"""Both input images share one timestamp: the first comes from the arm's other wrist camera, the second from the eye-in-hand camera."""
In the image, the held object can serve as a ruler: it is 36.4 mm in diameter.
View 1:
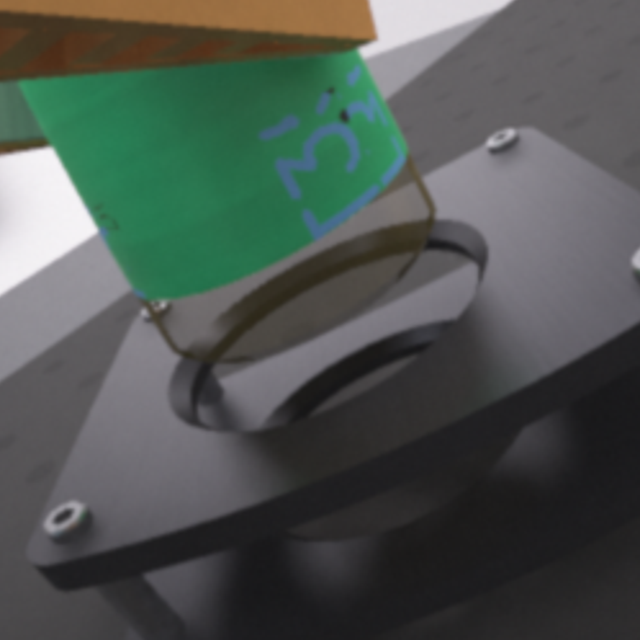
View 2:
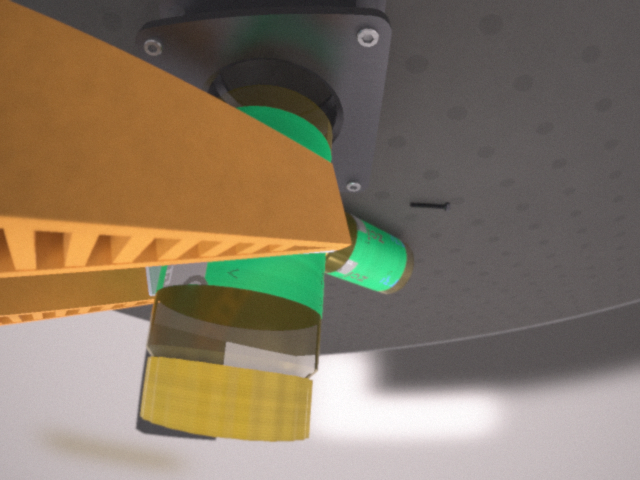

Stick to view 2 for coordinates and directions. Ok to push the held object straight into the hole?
Yes. It's lined up and straight, so slide it straight in.

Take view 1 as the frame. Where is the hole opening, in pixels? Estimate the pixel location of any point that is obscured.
[322, 314]

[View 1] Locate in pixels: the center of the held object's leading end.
[305, 281]

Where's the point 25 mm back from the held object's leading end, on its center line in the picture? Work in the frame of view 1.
[206, 100]

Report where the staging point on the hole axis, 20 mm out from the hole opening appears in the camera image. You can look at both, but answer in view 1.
[244, 174]

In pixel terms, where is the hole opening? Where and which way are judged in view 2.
[269, 117]

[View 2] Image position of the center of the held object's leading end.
[268, 128]

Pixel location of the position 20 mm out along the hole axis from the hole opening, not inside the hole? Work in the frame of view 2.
[258, 171]

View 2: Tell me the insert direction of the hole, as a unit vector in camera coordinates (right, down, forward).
[0.06, -0.90, 0.44]

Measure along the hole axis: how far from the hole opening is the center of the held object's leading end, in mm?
4.6 mm

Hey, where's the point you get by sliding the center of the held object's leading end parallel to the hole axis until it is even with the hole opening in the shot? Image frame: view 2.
[271, 117]

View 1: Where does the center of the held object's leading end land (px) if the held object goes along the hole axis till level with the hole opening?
[322, 312]
